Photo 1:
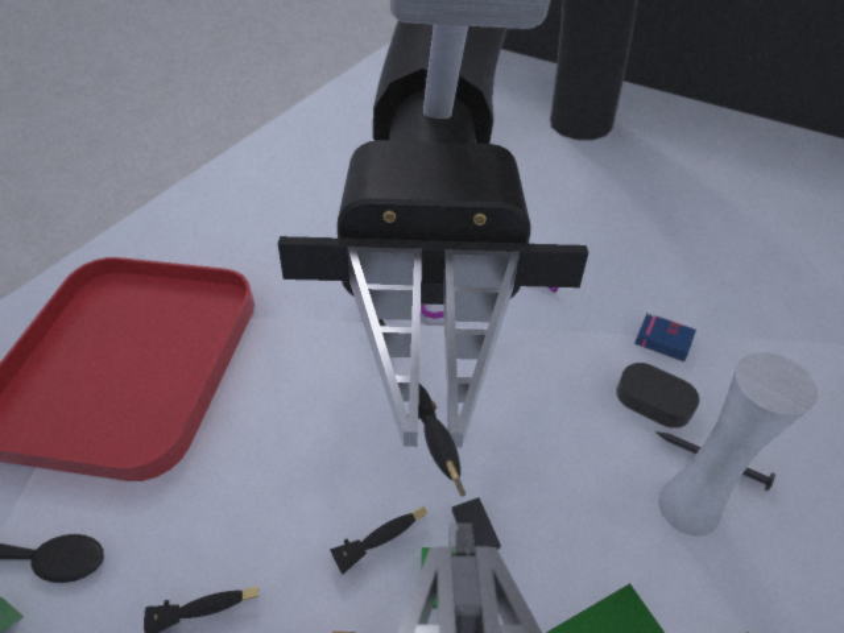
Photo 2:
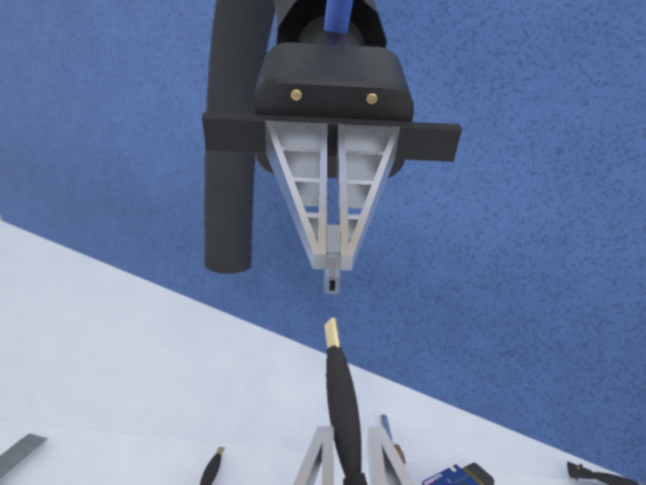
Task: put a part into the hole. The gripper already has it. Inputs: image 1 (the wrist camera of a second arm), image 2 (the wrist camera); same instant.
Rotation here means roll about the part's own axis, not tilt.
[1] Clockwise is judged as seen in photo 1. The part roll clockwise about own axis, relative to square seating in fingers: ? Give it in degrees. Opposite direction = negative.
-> -24
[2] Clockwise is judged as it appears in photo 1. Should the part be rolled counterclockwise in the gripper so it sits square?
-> no
